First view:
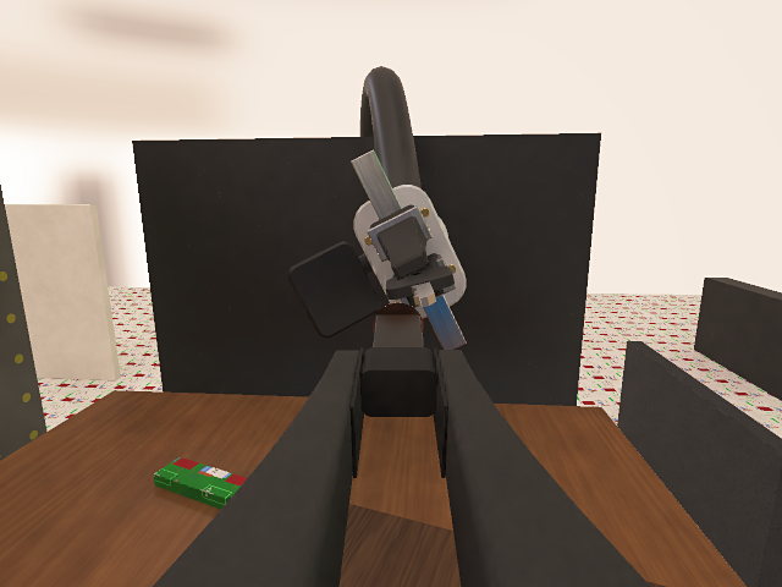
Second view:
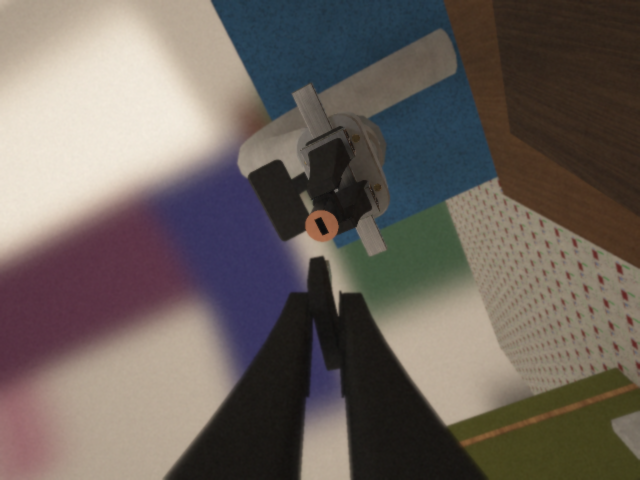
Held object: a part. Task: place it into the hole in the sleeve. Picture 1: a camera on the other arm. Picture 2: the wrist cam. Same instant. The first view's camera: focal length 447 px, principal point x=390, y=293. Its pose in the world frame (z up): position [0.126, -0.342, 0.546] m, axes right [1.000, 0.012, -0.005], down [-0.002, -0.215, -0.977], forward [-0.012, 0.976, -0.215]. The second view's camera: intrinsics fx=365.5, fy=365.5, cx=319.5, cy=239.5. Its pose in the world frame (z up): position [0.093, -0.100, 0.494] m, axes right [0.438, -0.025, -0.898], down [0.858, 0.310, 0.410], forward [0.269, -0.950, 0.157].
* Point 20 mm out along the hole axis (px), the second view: x=314, y=245
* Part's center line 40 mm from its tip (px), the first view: x=417, y=278
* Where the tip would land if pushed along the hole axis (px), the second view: x=330, y=243
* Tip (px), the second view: x=325, y=263
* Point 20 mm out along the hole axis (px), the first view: x=397, y=300
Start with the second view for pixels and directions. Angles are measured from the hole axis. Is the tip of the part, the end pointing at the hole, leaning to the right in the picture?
No
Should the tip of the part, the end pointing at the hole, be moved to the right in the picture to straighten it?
Yes
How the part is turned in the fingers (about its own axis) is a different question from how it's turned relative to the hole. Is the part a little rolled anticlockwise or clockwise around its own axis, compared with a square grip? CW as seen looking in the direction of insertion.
Anticlockwise
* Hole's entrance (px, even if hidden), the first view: x=398, y=326
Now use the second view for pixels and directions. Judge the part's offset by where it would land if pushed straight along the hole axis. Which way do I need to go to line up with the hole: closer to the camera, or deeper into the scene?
Closer to the camera.
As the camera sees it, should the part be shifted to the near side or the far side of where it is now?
the near side
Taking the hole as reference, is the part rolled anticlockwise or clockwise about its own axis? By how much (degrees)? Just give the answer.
Clockwise, 14 deg
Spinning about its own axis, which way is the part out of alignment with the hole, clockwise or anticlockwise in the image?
It's out clockwise.
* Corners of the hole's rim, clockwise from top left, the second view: x=314, y=219, x=321, y=216, x=329, y=232, x=322, y=235
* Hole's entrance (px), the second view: x=321, y=226
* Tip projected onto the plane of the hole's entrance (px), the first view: x=429, y=327
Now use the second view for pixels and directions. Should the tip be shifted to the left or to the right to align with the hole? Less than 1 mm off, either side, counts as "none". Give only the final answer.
Left
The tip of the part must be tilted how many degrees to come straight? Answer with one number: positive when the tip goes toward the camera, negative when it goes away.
+5°
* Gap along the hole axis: 18.7 mm
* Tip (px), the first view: x=424, y=302
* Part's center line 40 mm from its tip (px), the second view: x=325, y=324
